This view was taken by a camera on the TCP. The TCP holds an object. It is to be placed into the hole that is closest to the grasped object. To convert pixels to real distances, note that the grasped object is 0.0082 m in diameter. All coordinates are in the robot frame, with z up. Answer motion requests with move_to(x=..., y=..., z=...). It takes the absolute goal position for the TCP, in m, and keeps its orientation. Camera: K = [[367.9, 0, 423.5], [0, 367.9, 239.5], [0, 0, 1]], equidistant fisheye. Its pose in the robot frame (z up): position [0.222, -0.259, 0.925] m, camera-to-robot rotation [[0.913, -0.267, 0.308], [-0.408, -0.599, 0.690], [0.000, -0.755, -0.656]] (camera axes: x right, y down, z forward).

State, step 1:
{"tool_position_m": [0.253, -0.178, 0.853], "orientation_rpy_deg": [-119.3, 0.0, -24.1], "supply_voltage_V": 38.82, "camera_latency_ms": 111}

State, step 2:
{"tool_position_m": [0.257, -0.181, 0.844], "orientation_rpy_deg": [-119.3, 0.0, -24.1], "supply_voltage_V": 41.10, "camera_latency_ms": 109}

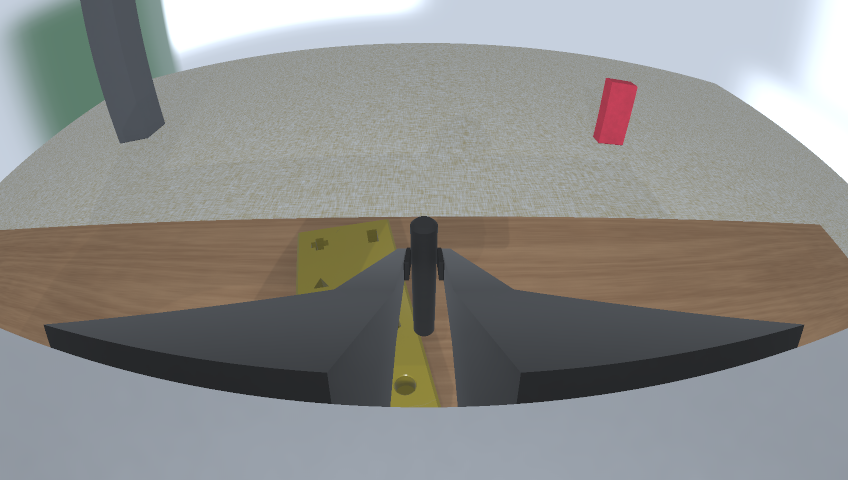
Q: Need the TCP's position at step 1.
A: [0.253, -0.178, 0.853]
